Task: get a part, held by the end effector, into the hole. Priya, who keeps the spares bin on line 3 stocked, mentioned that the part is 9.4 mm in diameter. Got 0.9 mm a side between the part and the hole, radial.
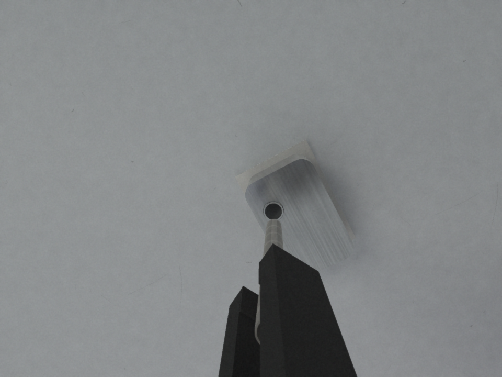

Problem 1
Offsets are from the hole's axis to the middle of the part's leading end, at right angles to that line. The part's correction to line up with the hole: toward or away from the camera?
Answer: Toward

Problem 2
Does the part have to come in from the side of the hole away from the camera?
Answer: Yes

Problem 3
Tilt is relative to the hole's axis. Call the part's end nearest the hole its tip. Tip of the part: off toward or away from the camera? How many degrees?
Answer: Away, 4.7°
